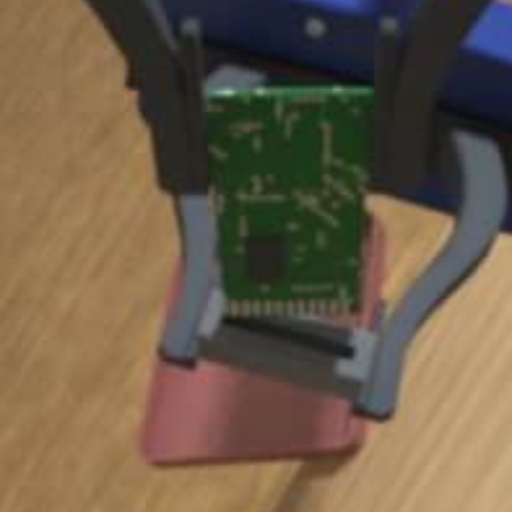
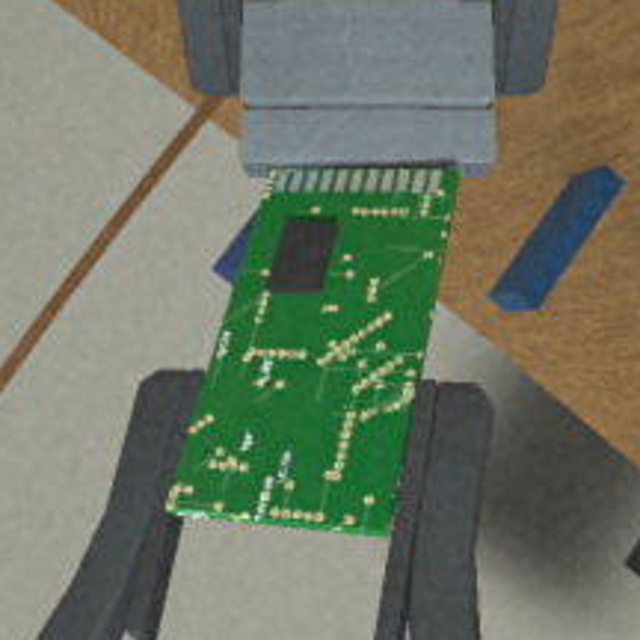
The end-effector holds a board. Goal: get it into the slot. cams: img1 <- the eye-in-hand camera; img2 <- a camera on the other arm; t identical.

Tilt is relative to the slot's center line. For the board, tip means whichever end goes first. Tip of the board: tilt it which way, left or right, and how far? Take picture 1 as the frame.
4° to the left
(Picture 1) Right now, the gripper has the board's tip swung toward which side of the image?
Right
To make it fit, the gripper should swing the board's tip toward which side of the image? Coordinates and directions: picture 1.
Left
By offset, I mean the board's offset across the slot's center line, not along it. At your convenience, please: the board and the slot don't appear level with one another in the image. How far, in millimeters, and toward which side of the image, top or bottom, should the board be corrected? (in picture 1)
Toward the bottom, 4.0 mm
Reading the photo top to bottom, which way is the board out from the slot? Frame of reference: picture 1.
Toward the top
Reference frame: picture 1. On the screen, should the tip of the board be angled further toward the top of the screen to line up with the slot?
Yes
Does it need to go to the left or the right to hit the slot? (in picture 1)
left
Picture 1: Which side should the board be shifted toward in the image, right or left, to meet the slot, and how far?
Left, 0.7 mm
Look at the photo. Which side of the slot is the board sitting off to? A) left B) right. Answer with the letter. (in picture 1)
B
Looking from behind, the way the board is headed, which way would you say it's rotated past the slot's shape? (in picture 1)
Counterclockwise.
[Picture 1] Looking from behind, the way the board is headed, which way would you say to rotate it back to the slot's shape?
Clockwise.
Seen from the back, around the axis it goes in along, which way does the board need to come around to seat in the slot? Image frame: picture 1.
Clockwise
